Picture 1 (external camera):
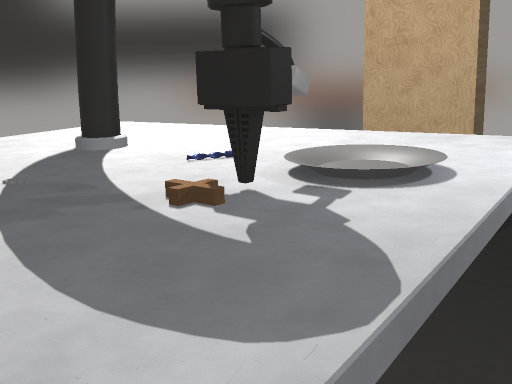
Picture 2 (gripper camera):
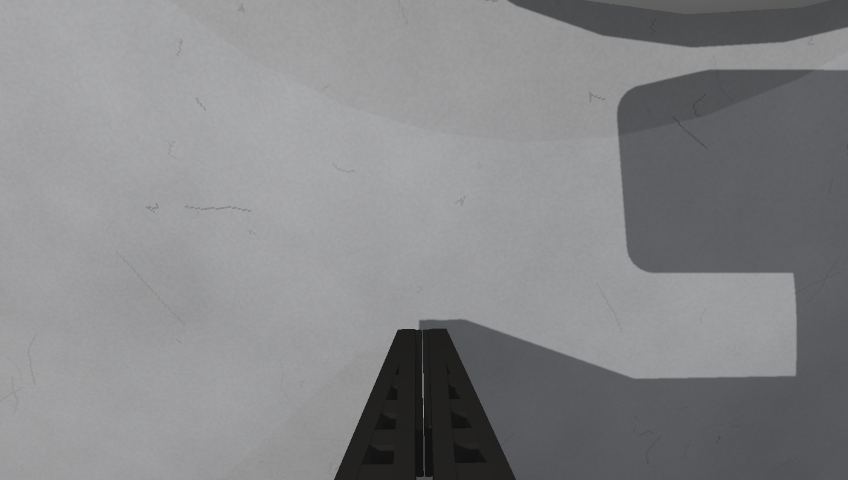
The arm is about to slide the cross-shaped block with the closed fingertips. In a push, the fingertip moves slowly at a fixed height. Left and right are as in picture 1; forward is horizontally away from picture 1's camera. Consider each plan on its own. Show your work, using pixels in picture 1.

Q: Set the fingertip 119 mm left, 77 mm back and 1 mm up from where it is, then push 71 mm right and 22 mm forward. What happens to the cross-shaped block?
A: Center of mass: (194, 191)
Path: (123, 199) to (198, 192)
Looking along the push, its line passes 11 mm right of the center of mass.
Pushing on the right turns it counterclockwise.
Answer: It slides, and turns counterclockwise by about 30° (seen from above).

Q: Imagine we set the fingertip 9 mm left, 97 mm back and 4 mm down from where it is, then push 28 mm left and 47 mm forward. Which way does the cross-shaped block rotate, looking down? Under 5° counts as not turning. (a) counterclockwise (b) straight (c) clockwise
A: Center of mass: (194, 191)
Path: (235, 206) to (209, 196)
Looking along the push, its line passes 11 mm right of the center of mass.
Pushing on the right turns it counterclockwise.
Answer: a
